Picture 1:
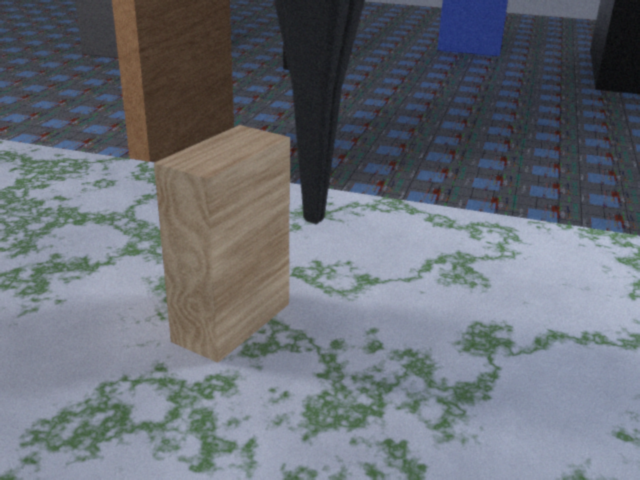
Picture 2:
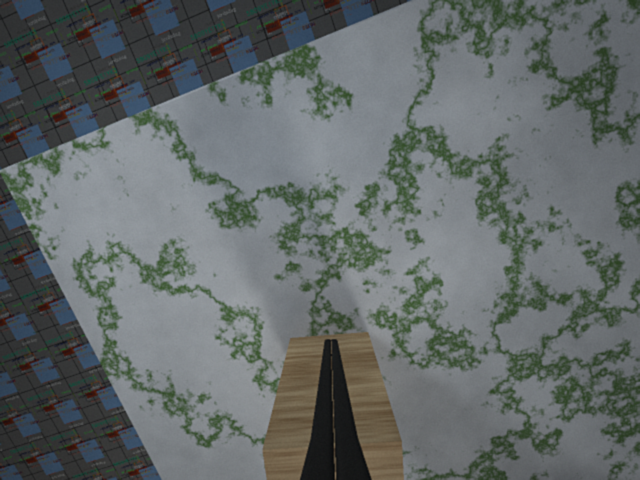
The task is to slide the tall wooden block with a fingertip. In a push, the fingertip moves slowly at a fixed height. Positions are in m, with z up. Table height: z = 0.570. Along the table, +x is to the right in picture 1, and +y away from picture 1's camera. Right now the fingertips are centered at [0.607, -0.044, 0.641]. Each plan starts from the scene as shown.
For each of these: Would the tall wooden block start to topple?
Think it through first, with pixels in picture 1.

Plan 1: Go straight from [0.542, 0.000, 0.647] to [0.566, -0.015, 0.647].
Center of mass: [229, 241]
Path: [174, 162] to [222, 176]
The push is 0.077 m up, and the edge of the base is 0.014 m past the center of mass.
Tipping takes table friction over about 0.2, and most tables have more.
Answer: Yes

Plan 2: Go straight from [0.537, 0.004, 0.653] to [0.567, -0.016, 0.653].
Center of mass: [229, 241]
Path: [164, 146] to [223, 164]
The push is 0.083 m up, and the edge of the base is 0.014 m past the center of mass.
Tipping takes table friction over about 0.2, and most tables have more.
Answer: Yes
